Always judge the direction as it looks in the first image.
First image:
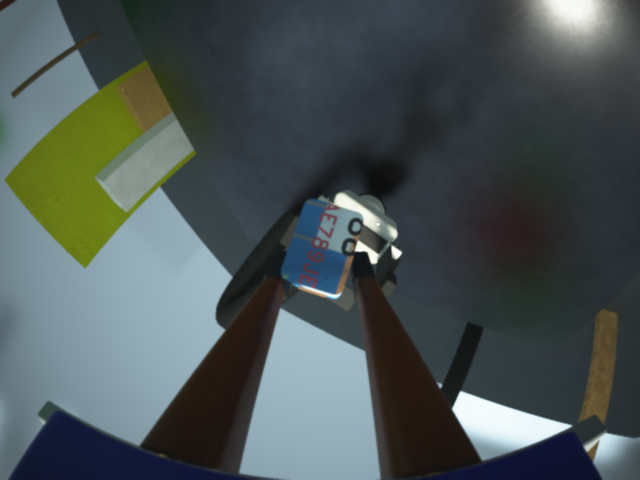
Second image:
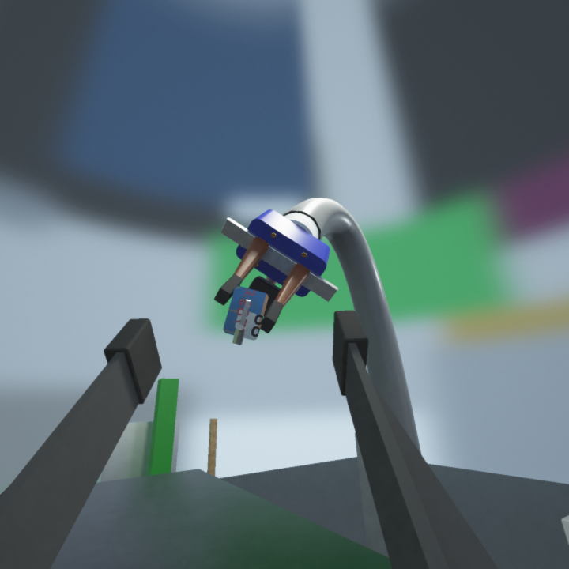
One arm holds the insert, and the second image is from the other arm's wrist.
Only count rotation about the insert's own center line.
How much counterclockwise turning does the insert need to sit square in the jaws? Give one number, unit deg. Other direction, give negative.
+17
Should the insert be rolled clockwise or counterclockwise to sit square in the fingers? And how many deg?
counterclockwise, 17 degrees
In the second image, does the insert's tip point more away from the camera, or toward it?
toward
